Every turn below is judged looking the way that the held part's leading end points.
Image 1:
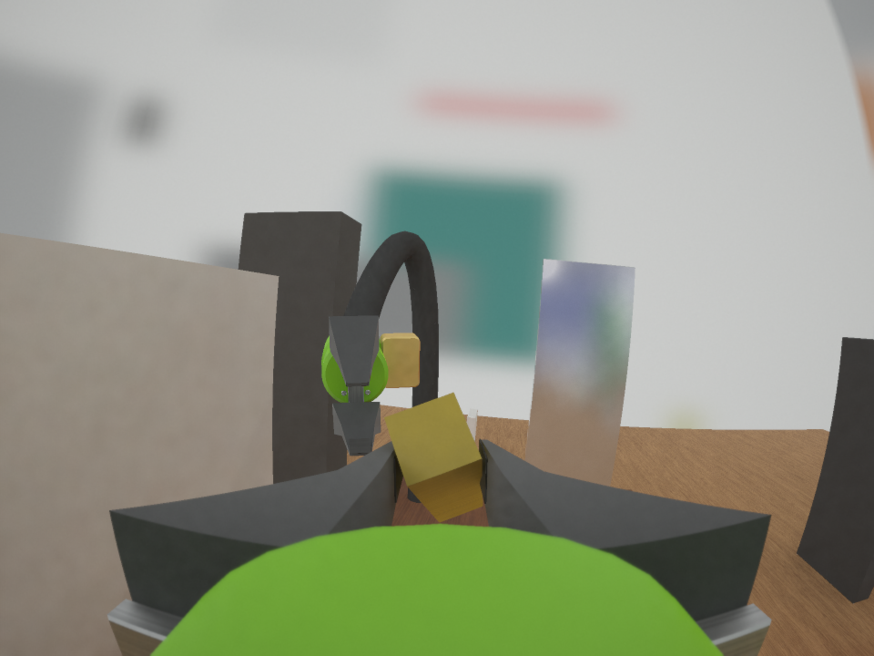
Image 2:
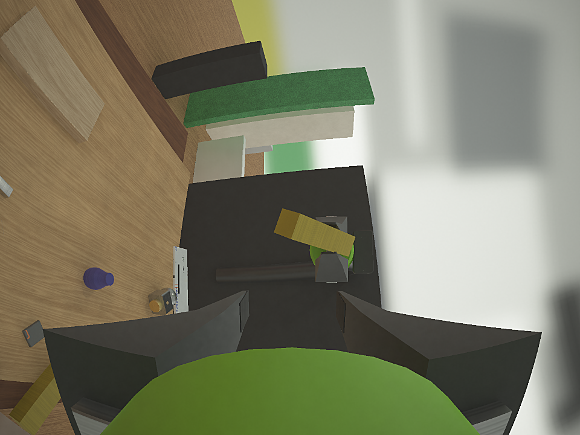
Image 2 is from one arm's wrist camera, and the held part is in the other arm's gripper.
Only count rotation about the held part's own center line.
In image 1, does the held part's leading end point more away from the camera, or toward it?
away

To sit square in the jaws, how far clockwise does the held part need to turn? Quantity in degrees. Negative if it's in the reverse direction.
20

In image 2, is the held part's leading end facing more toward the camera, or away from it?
toward

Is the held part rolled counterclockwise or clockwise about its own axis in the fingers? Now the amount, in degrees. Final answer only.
counterclockwise, 20°
